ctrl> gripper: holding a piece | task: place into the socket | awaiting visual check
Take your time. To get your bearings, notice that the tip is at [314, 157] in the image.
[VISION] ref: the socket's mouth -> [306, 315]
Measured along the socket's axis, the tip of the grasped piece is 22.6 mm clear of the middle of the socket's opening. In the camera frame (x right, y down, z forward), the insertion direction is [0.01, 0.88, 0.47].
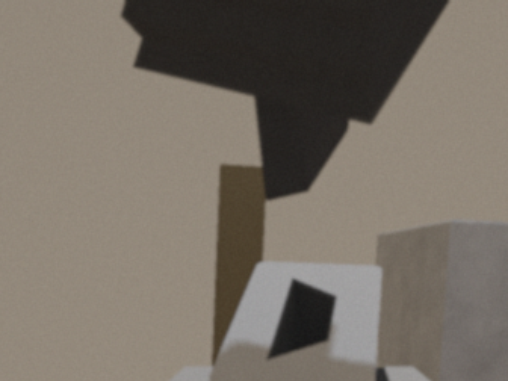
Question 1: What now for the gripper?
Tilt the piece's tail end 2.5° right and 25.6° away from the camera, pivoting on its tip. Twist it 19.2° counterclockwise, as seen from its tail end. Move the piece 1 mm left and 3 mm toward the camera. Then guide it straight in.
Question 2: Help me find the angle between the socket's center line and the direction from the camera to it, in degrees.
65.0°
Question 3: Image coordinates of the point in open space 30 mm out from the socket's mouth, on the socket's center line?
[307, 105]
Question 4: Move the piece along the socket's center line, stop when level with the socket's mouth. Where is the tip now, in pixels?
[313, 308]
